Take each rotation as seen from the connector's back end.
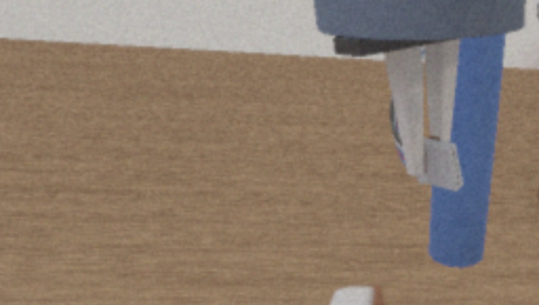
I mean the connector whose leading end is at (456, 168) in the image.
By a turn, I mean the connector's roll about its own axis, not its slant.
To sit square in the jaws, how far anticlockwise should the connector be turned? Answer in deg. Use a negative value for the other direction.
14
